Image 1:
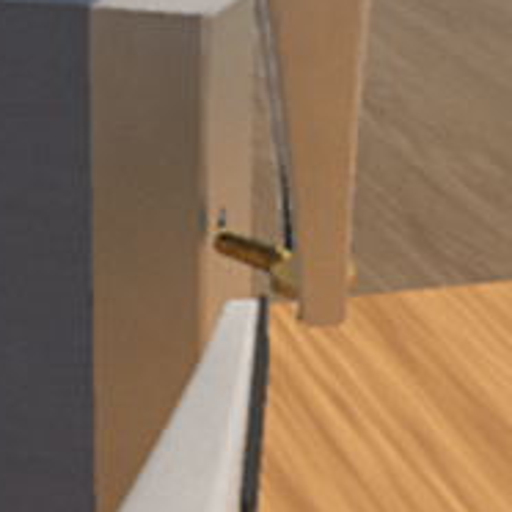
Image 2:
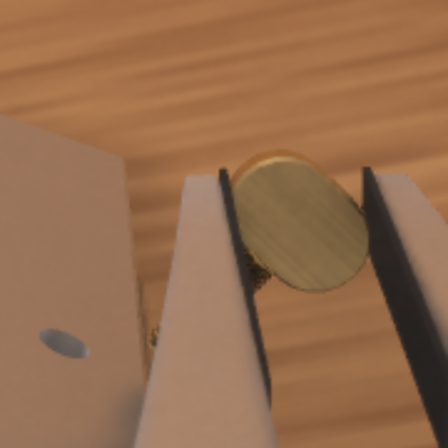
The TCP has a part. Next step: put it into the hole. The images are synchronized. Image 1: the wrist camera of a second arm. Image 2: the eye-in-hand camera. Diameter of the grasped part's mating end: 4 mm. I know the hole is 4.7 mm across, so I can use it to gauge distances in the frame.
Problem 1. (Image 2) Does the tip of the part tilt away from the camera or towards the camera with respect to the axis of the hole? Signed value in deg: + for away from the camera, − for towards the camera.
-8
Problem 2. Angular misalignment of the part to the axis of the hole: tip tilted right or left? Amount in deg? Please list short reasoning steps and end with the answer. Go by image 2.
Tip at (161, 352)
20 mm back along its center line: (325, 194)
If it were straight, that would be at (246, 150)
The difference has a component of 92.3 px right
At about 12.06 px/mm, that's 92.3 / 12.06 = 7.7 mm
Its rear end leans asin(7.7 / 20) = 23° that way, so its tip points left
Final answer: 23 deg left
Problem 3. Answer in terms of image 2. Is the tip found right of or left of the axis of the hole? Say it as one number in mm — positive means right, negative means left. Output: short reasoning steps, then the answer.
Tip at (161, 352), hole at (64, 343)
Gap along the axis ≈ 2.5 mm
Pushed straight in, it lands at (150, 376)
Its miss has a component of 92.6 px right
Scale that way ≈ 11.57 px/mm
Offset = 92.6 / 11.57 = 8.0 mm
Final answer: 8.0
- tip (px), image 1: (221, 240)
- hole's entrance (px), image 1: (221, 223)
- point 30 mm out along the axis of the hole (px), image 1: (420, 246)
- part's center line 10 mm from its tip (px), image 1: (275, 261)
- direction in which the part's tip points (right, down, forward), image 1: [-0.74, -0.23, 0.63]
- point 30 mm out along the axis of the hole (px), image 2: (188, 36)
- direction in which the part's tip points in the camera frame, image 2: [-0.68, 0.71, 0.16]
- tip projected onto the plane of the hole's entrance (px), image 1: (205, 238)
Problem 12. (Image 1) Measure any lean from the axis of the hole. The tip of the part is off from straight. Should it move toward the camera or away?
toward
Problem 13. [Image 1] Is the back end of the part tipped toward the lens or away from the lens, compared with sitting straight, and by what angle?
Toward the lens, 21°
